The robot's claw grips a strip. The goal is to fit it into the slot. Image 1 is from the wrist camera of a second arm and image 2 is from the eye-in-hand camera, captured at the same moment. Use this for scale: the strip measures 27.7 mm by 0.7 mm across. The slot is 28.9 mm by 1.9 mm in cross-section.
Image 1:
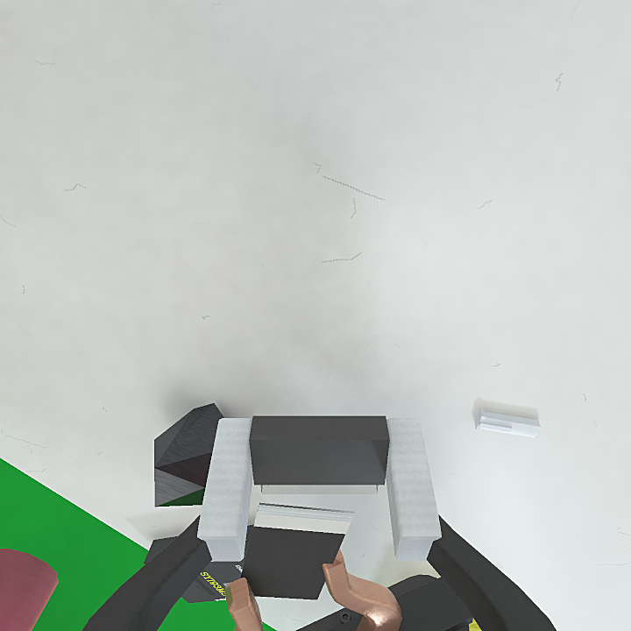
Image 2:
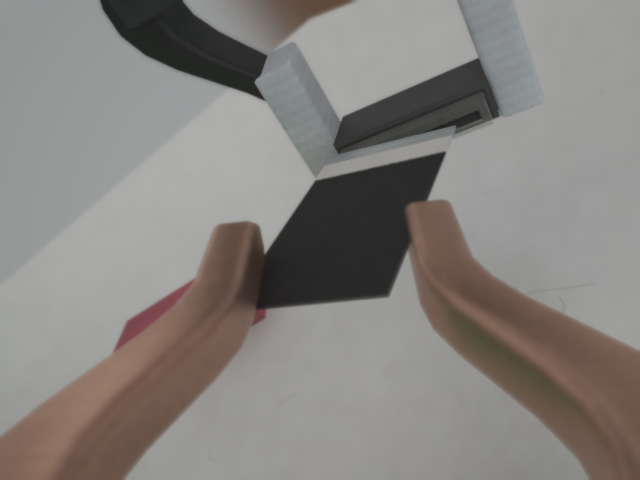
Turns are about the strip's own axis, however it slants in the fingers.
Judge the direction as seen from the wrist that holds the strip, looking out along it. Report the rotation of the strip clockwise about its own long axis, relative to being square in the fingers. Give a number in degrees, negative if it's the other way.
-18
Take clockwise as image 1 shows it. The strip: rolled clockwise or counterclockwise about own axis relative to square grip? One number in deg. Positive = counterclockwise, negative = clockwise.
-18
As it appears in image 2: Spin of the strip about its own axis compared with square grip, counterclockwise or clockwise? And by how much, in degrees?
Counterclockwise, 18 deg
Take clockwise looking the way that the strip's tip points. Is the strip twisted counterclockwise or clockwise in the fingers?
Counterclockwise
